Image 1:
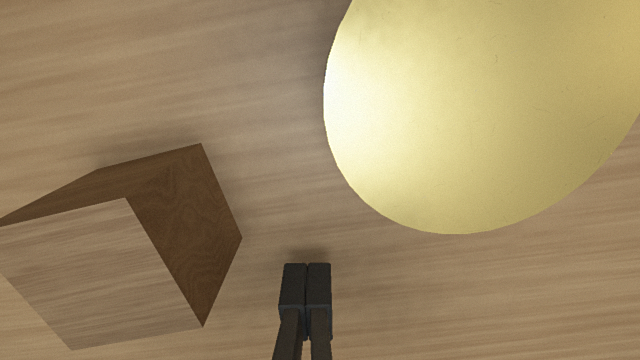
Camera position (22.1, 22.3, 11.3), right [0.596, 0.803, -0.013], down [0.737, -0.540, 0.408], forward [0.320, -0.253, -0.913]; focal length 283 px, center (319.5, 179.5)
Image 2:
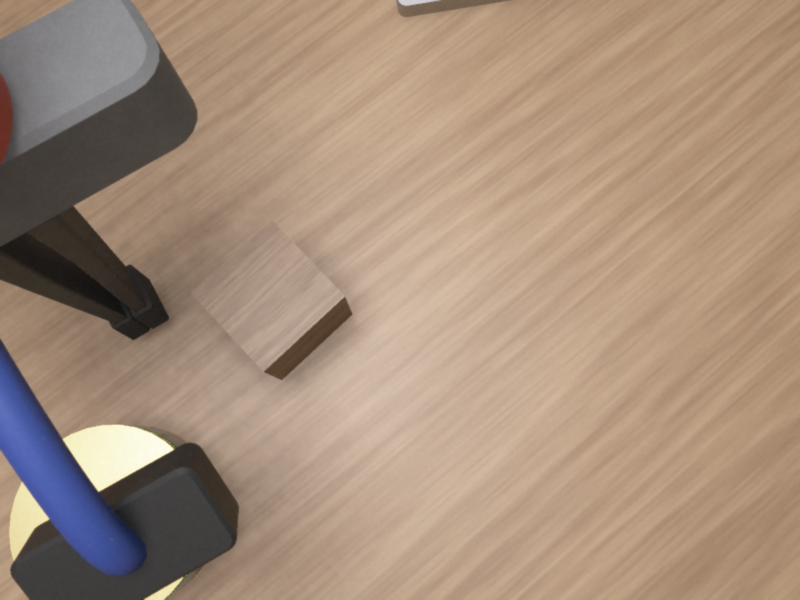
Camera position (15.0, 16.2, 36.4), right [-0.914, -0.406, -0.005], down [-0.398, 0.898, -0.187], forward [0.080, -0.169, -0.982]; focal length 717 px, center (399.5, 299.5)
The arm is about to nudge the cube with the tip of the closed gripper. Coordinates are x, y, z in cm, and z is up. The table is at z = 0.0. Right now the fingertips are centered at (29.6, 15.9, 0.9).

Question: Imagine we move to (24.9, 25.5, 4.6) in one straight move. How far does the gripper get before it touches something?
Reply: About 4.5 cm
